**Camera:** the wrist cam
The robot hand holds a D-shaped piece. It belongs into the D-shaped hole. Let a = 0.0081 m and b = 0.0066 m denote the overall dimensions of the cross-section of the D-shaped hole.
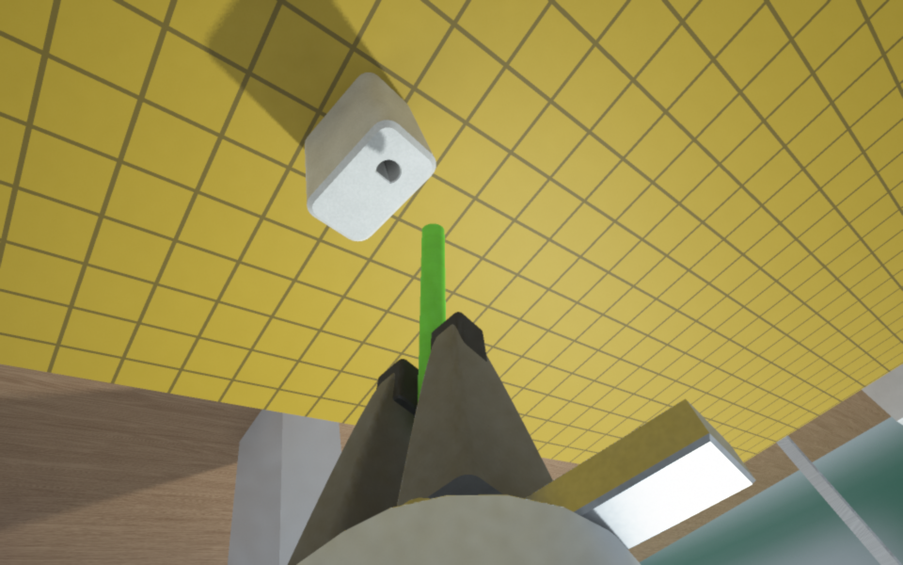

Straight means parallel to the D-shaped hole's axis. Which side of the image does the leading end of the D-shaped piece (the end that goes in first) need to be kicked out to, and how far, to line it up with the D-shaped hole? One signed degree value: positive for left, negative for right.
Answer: 16°
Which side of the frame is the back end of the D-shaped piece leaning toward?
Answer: Left
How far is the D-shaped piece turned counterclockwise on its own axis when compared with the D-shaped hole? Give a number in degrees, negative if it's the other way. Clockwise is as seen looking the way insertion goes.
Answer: 0
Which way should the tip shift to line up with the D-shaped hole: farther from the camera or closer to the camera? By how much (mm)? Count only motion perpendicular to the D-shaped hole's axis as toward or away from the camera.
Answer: 11 mm closer
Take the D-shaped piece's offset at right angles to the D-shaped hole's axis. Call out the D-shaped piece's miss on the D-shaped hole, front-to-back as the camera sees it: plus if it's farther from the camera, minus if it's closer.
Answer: +11 mm
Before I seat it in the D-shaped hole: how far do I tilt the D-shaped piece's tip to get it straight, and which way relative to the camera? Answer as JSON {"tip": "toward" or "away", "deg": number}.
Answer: {"tip": "away", "deg": 10}
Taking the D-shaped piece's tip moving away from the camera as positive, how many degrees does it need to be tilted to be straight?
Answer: 10°
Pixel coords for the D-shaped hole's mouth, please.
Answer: (388, 171)
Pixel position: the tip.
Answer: (433, 231)
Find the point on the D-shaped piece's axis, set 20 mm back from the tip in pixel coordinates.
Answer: (432, 284)
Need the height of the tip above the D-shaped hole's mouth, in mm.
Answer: 24
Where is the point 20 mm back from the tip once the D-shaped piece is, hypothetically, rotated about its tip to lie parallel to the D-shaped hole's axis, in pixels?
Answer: (449, 272)
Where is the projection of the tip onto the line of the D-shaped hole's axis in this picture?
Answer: (400, 210)
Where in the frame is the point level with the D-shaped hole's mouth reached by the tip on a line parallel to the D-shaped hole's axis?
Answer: (417, 192)
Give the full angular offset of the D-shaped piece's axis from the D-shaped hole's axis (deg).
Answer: 19
